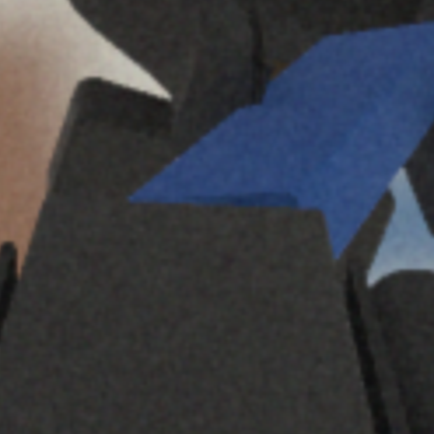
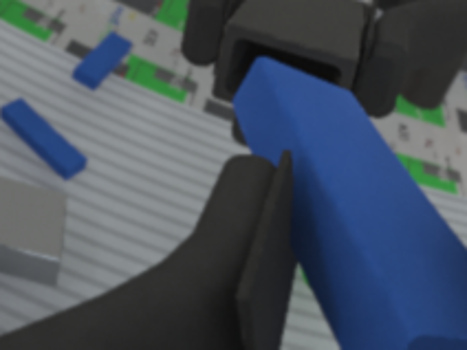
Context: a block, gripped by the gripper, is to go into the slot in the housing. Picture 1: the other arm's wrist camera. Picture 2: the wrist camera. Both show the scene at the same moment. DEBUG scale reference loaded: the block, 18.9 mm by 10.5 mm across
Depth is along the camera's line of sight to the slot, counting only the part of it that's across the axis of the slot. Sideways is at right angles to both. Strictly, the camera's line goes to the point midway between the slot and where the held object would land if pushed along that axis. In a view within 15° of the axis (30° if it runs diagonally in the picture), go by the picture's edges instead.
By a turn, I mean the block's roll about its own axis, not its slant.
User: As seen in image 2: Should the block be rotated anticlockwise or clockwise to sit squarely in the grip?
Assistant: anticlockwise
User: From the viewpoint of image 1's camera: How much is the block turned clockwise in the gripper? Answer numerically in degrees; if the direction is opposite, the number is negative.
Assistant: -32.7
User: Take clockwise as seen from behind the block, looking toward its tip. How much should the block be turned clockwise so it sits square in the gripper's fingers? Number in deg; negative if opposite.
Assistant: -32.7
